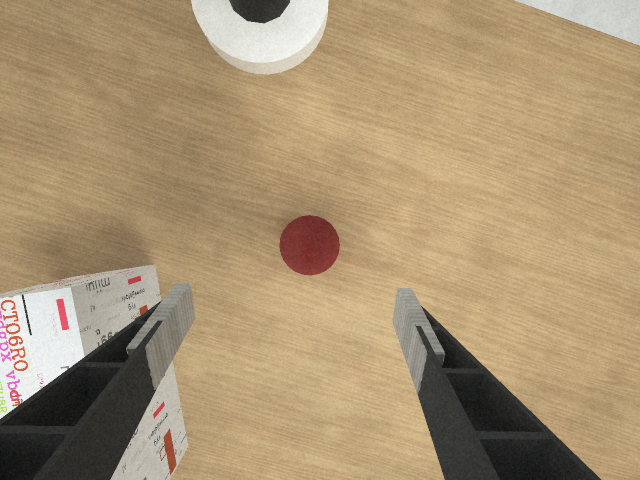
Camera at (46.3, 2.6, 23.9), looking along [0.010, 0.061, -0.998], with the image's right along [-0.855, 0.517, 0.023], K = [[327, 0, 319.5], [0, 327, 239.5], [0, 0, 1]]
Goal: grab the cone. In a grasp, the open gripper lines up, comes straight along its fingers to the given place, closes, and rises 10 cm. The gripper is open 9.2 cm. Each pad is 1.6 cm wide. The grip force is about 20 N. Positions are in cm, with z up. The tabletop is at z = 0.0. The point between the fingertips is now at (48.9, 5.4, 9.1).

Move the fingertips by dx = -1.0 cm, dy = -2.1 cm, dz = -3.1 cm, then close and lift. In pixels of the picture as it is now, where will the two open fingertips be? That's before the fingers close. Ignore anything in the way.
(209, 245) and (376, 250)

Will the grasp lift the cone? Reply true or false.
true
